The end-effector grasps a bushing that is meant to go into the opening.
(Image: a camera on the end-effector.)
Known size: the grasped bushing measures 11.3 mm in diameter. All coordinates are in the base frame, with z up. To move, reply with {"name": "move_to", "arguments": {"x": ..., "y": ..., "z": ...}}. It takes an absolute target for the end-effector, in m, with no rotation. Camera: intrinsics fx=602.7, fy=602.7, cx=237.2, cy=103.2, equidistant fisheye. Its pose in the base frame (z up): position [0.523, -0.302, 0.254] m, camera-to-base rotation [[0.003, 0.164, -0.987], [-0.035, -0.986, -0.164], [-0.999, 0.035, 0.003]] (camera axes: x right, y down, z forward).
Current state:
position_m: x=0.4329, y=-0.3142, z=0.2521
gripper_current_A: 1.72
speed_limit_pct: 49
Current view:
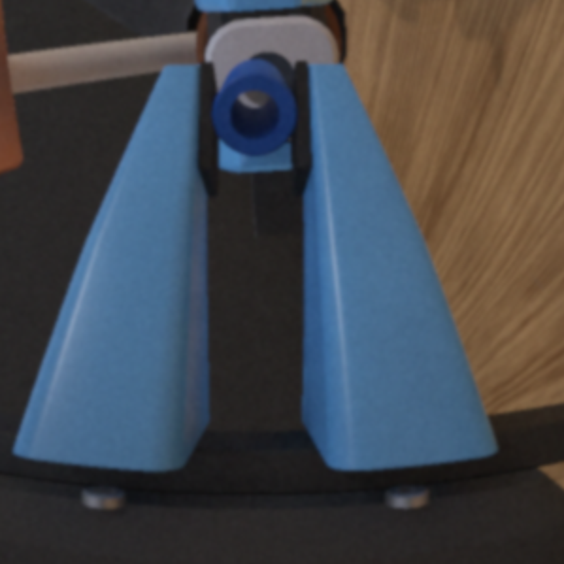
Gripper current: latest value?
1.72 A
